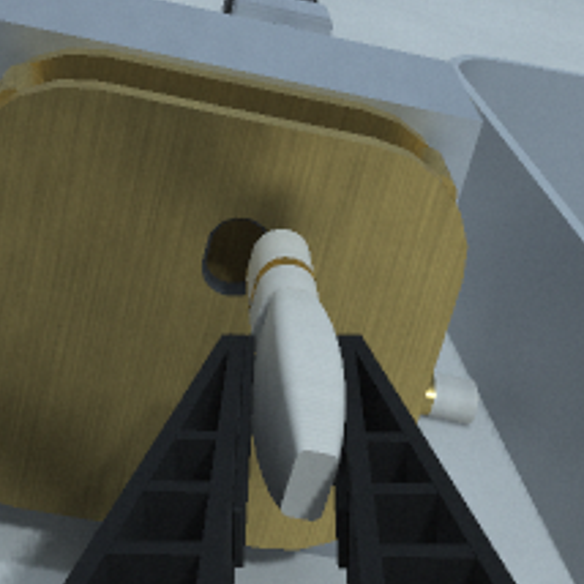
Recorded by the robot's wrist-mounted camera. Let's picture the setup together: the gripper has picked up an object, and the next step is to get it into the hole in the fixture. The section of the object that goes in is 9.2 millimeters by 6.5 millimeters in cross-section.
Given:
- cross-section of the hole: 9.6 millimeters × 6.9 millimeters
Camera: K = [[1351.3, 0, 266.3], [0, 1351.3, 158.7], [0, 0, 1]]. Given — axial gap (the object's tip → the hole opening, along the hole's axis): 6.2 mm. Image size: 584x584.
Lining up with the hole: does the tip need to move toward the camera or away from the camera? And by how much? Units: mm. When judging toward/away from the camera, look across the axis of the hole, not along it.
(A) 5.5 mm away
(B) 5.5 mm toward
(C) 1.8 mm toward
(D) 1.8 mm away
D
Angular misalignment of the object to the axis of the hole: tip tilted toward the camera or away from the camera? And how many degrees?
1 degree away
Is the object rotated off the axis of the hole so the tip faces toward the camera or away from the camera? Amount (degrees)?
1 degree away
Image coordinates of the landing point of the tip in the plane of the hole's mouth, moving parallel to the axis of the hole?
(274, 240)
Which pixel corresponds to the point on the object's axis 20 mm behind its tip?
(289, 349)
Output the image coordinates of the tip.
(277, 264)
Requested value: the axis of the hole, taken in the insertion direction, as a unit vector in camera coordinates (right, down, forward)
[-0.04, -0.37, 0.93]
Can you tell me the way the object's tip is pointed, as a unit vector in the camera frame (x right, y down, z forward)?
[-0.05, -0.36, 0.93]
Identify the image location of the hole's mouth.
(236, 257)
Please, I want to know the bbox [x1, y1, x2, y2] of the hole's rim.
[205, 221, 268, 293]
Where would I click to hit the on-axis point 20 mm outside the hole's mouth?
(240, 341)
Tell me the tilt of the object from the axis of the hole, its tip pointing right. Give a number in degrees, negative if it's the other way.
-1
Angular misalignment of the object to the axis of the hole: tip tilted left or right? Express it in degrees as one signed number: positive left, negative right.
1
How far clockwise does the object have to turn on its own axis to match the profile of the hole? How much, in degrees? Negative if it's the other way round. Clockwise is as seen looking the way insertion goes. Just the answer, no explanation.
-2
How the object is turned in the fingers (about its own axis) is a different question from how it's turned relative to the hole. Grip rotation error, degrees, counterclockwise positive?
-15°
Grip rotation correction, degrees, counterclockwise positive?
+15°
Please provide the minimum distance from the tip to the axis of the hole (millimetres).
5.0
